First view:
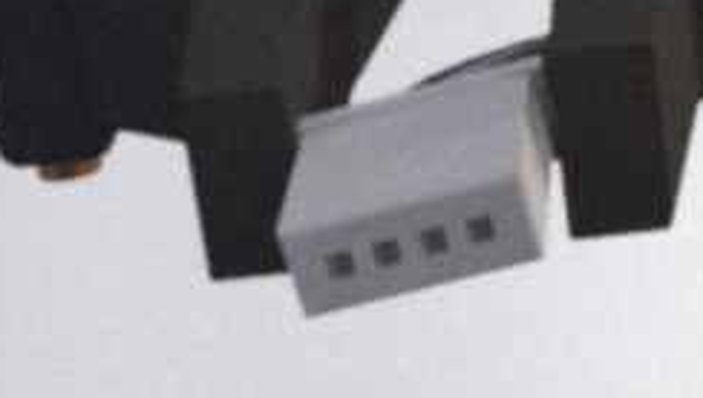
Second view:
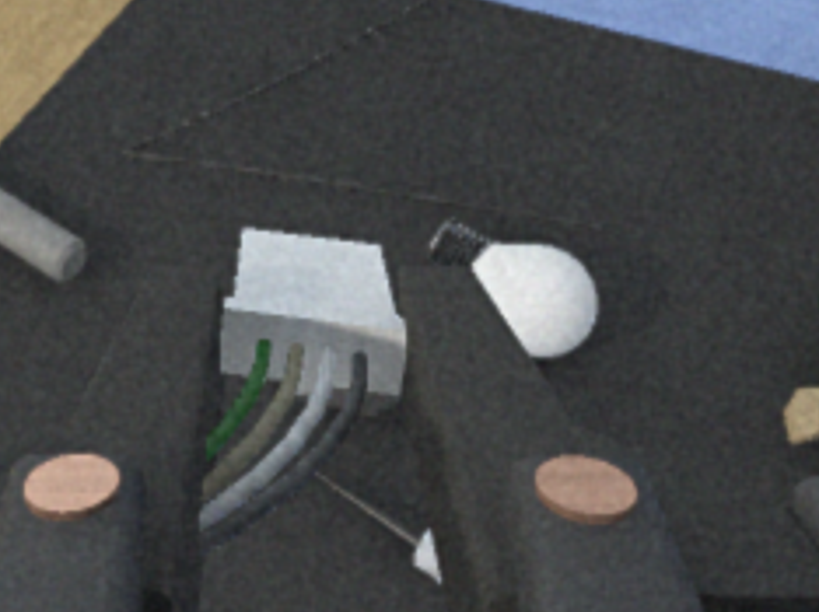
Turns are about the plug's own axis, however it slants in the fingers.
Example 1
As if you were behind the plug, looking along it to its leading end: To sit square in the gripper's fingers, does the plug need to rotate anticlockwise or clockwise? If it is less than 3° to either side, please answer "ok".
Anticlockwise

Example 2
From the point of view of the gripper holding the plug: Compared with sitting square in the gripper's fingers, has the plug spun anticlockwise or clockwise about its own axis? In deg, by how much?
Clockwise, 8°

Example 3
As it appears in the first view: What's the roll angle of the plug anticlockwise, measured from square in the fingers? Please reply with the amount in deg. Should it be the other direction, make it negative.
+8
